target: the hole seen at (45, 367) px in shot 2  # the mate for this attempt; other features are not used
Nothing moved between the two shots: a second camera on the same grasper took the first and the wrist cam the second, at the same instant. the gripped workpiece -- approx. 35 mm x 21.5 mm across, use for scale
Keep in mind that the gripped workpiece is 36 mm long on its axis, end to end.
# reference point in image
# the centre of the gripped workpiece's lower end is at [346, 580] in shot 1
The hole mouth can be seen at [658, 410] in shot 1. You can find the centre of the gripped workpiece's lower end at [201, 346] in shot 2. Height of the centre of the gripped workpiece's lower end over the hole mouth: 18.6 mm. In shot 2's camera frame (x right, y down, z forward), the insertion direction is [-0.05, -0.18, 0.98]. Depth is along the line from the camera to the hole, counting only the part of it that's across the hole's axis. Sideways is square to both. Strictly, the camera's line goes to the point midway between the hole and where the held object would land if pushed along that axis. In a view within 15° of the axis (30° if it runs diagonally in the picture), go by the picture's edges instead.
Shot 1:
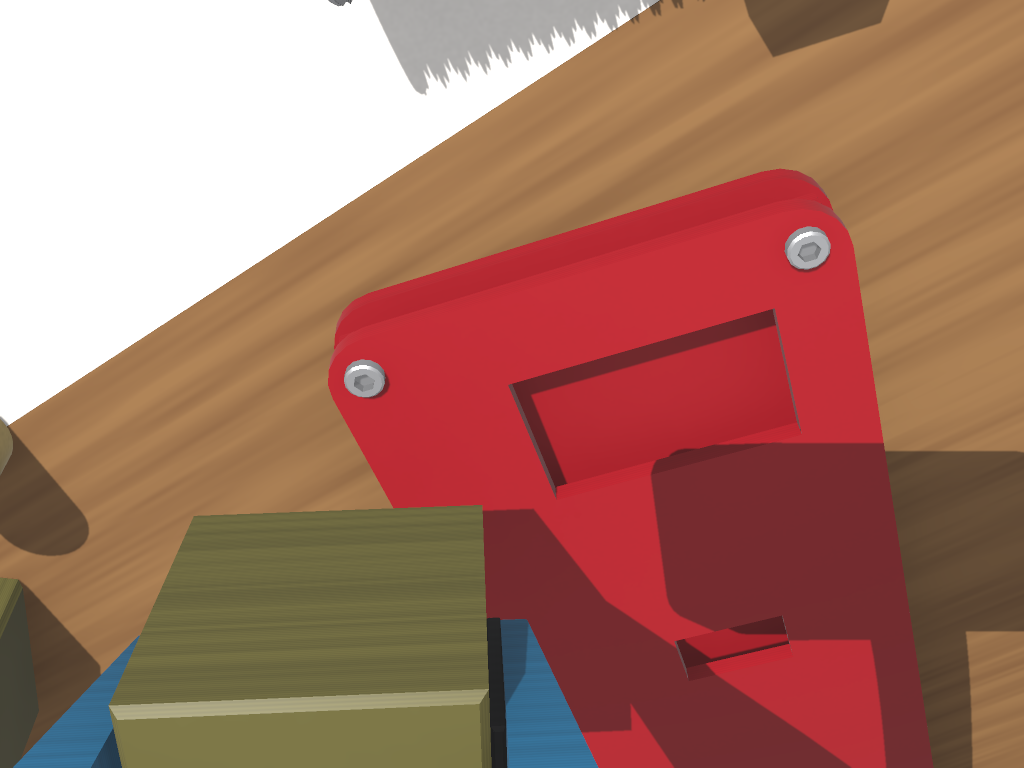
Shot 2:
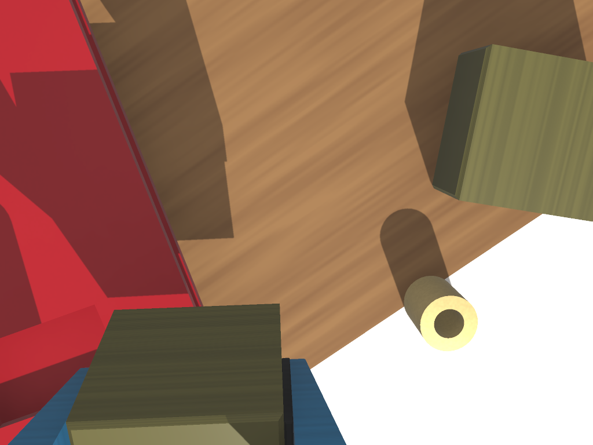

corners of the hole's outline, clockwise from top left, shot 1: [507, 384], [774, 308], [801, 434], [556, 500]
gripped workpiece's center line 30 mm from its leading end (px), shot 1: [317, 750]
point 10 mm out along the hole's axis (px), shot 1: [670, 458]
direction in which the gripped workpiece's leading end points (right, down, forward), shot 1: [-0.04, -0.40, 0.91]
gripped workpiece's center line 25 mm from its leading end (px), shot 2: [188, 426]
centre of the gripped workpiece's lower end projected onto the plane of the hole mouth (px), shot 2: [209, 317]
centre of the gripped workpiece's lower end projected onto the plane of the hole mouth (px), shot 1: [358, 481]
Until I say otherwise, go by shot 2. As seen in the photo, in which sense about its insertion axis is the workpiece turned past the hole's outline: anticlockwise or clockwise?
clockwise
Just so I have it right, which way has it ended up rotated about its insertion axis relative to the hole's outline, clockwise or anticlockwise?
Clockwise
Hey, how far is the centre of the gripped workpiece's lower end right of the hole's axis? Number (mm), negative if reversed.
+28.8
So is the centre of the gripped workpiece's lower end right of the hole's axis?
yes
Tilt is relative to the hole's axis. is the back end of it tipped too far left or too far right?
right
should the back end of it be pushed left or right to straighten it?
left
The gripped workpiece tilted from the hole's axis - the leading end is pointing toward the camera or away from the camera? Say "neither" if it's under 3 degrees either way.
toward
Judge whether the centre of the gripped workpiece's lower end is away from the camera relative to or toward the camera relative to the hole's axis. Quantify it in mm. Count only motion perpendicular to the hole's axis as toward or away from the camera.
toward, 32.1 mm
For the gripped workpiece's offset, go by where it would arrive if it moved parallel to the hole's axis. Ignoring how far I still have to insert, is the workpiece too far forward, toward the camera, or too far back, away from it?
It's too far forward.
